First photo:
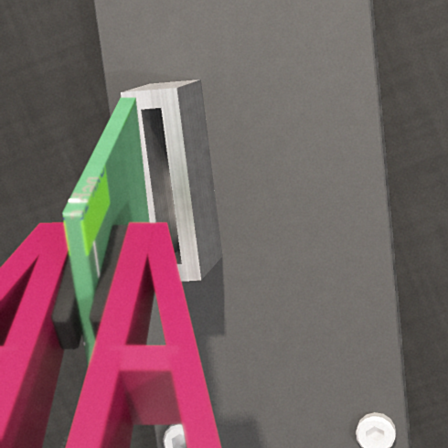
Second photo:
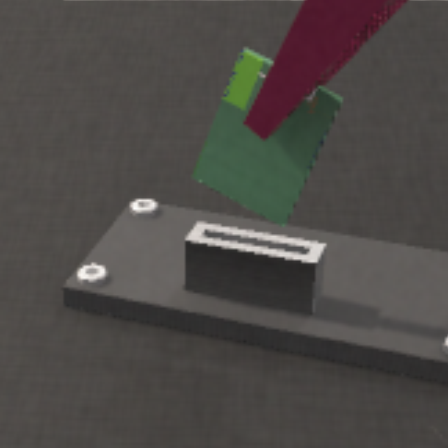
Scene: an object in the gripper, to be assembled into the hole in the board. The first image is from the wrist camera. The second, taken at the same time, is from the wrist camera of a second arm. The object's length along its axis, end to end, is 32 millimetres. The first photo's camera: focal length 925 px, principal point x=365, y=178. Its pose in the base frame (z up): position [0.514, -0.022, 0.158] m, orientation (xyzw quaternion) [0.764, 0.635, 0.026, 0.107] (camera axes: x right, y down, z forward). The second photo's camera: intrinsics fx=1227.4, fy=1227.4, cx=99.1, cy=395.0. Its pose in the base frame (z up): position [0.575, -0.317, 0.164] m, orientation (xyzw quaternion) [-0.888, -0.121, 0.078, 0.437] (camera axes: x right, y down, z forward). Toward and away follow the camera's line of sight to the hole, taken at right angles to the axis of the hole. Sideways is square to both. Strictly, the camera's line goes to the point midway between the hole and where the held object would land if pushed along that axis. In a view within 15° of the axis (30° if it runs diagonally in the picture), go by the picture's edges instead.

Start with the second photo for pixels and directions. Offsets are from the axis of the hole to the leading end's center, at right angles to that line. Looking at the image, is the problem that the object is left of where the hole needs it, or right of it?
It's left of it.

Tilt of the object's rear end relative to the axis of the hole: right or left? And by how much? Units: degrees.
19° right

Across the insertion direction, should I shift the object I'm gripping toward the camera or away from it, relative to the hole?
I should shift it toward the camera.

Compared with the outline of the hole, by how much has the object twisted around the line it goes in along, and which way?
Clockwise, 7°.

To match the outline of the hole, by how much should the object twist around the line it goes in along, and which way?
Anticlockwise, 7°.
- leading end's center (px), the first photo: x=137, y=172
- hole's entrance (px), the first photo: x=161, y=187
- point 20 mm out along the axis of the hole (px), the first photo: x=115, y=218
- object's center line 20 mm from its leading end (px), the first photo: x=107, y=246
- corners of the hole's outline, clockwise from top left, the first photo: x=140, y=109, x=161, y=107, x=181, y=264, x=161, y=265
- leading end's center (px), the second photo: x=238, y=201
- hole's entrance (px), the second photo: x=255, y=242
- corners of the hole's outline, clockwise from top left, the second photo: x=205, y=229, x=310, y=247, x=307, y=254, x=200, y=236
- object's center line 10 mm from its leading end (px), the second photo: x=254, y=163
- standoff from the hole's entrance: 10 mm
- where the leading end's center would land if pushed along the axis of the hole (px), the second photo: x=236, y=238
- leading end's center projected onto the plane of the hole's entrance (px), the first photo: x=158, y=160

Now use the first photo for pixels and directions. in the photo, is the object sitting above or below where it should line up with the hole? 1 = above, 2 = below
1
